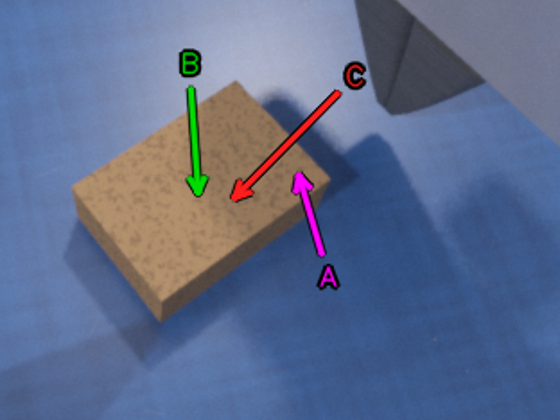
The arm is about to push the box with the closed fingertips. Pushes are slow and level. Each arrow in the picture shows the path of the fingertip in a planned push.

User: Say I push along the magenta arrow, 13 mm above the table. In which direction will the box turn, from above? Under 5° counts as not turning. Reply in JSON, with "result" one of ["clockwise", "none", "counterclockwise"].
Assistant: {"result": "counterclockwise"}
